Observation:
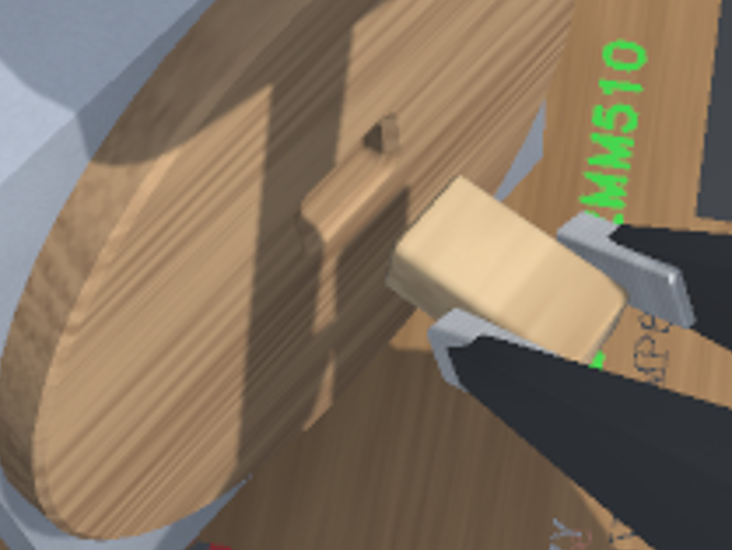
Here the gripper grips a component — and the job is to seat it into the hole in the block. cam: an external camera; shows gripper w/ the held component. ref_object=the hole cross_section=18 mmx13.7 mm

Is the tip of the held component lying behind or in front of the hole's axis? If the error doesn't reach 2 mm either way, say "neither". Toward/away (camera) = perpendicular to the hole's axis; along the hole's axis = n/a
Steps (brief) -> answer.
Tip at (419, 227), hole at (349, 185)
Gap along the axis ≈ 8.3 mm
Pushed straight in, it lands at (377, 195)
Its miss has a component of 28.4 px away from the viewer
Scale that way ≈ 2.43 px/mm
Offset = 28.4 / 2.43 = 11.7 mm
=> Behind
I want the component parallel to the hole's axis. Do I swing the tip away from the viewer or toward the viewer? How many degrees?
Away, 6°
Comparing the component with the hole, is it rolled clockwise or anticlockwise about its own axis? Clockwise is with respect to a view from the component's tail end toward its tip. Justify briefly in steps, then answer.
Across its tip, its midline runs from (388, 262) to (450, 193)
Matched to the hole, that would run from (388, 266) to (450, 189)
So it's rolled about 9° clockwise
=> Clockwise
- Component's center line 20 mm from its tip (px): (530, 305)
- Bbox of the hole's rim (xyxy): [302, 118, 393, 250]
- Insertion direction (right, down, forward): [-0.78, -0.54, 0.32]
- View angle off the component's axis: 78°
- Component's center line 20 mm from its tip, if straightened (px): (526, 306)
